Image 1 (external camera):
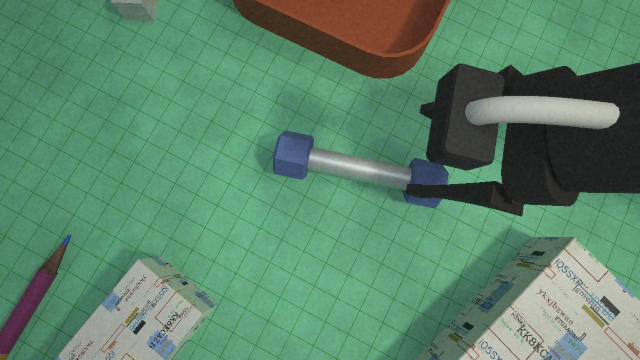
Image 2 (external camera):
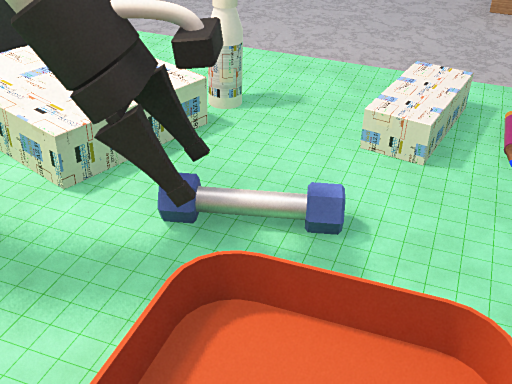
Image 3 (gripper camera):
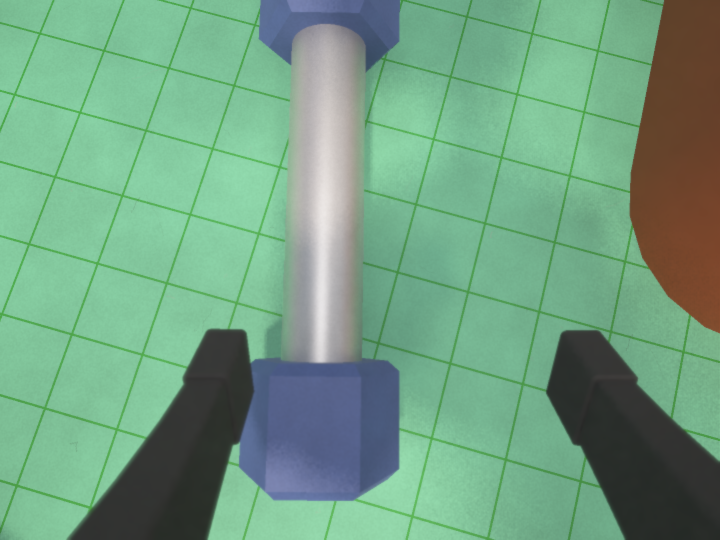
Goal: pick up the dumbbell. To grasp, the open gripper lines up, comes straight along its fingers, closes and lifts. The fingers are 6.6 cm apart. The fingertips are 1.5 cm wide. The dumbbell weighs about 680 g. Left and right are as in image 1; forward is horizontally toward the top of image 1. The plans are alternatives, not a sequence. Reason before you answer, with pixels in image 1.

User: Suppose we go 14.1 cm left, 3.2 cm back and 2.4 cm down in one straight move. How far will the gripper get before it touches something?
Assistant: Path of the gripper's tip: (419, 150) to (266, 188)
Height above the table: 5.6 cm to 3.2 cm
After 11.1 cm, a finger hits the dumbbell at (308, 141).
Answer: About 11.1 cm

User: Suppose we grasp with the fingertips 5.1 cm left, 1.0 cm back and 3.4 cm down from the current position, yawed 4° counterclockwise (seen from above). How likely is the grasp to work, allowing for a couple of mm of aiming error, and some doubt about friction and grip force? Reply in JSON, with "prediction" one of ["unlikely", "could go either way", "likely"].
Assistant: Open fingertips: (354, 201) and (362, 136)
Their height above the table: 2.2 cm
Way in: clear.
The fingers overlap it by 1.7 cm from their tips.
Width at the pads: 2.3 cm
Once gripped, the pads press on it about 5° from head-on.
Weight: about 680 g
Center of mass: (358, 168)
The pads can hold that.
Answer: {"prediction": "likely"}

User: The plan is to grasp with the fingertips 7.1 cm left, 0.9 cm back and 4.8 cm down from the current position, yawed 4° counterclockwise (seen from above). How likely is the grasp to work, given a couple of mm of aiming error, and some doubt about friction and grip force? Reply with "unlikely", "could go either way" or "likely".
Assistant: Open fingertips: (334, 201) and (343, 139)
Their height above the table: 0.8 cm
Way in: clear.
The fingers overlap it by 3.3 cm from their tips.
Width at the pads: 2.4 cm
Once gripped, the pads press on it head-on.
Weight: about 680 g
Center of mass: (358, 168)
The pads can hold that.
Answer: likely

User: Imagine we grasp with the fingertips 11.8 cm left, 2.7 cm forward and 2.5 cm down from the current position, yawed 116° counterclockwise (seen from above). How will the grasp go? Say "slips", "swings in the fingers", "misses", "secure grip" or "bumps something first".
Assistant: Open fingertips: (259, 138) and (324, 122)
Their height above the table: 3.1 cm
Way in: clear.
The fingers overlap it by 0.2 cm from their tips.
They meet a corner or a slope.
That's too steep for friction to hold.
Answer: slips

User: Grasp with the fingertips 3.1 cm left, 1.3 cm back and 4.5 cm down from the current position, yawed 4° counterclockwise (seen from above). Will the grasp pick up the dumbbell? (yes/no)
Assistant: Open fingertips: (373, 205) and (381, 142)
Their height above the table: 1.1 cm
Way in: clear.
The fingers overlap it by 3.1 cm from their tips.
Width at the pads: 2.4 cm
Once gripped, the pads press on it head-on.
Weight: about 680 g
Center of mass: (358, 168)
The pads can hold that.
Answer: yes

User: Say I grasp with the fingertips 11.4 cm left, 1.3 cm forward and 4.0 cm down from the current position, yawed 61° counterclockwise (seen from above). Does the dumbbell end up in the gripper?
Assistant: Open fingertips: (273, 126) and (321, 168)
Their height above the table: 1.6 cm
Way in: a finger hits the dumbbell at (340, 156).
Answer: No.

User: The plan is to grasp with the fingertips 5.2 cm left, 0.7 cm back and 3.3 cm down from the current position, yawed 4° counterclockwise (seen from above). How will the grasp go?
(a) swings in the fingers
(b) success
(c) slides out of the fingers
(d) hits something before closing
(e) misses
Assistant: Open fingertips: (354, 198) and (362, 133)
Their height above the table: 2.3 cm
Way in: clear.
The fingers overlap it by 1.5 cm from their tips.
Width at the pads: 2.3 cm
Once gripped, the pads press on it about 5° from head-on.
Weight: about 680 g
Center of mass: (358, 168)
The pads can hold that.
Answer: b
